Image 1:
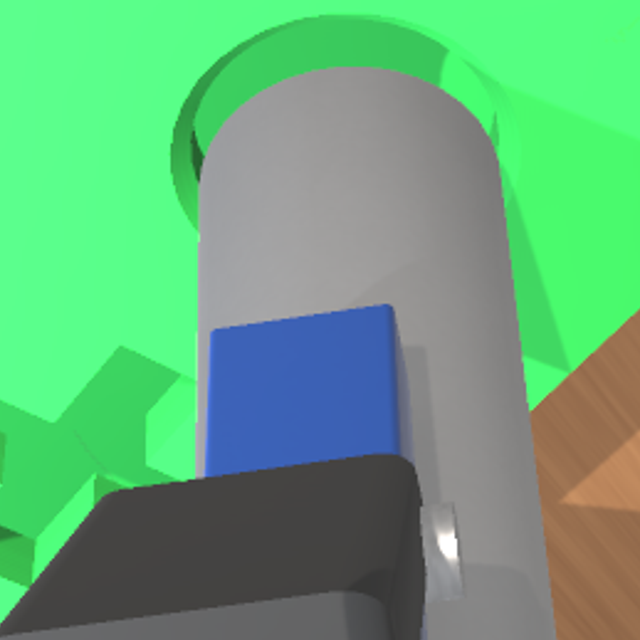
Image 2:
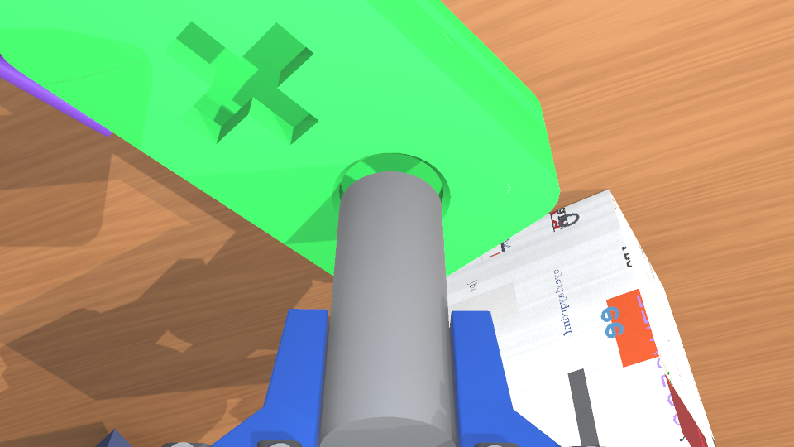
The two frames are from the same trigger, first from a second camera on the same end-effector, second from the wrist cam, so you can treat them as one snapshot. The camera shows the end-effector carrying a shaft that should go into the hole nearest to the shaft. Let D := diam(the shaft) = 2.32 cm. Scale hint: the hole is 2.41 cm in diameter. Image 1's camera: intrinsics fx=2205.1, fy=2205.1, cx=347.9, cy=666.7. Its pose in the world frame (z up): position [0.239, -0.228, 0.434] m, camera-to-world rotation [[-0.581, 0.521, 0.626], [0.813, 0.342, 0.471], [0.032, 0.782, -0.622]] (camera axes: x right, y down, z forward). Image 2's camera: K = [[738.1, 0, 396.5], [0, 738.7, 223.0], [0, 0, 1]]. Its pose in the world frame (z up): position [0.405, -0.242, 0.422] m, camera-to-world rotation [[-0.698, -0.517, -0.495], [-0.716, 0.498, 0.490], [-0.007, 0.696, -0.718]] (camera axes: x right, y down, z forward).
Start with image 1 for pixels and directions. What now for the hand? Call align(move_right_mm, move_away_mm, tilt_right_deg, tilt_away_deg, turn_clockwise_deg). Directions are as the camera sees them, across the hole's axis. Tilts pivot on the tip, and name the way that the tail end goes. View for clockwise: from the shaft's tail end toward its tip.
align(-0.2, 0.0, 0, 0, 0)
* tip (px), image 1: (350, 192)
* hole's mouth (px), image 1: (345, 162)
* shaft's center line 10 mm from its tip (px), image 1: (355, 280)
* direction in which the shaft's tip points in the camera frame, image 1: [-0.03, -0.78, 0.63]
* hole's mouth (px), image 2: (391, 199)
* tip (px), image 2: (390, 210)
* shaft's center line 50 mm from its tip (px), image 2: (388, 404)
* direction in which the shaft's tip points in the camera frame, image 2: [0.00, -0.70, 0.72]
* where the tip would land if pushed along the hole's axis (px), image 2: (390, 199)
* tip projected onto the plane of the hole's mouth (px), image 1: (348, 162)
